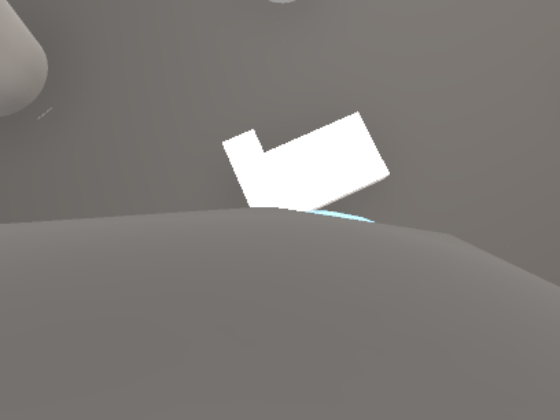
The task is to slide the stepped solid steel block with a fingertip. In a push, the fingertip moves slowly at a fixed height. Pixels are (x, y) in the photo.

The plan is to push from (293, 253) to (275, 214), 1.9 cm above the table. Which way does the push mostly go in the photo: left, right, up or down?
up

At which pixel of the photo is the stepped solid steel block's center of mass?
(292, 176)

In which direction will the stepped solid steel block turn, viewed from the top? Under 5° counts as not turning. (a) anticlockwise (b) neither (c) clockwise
c
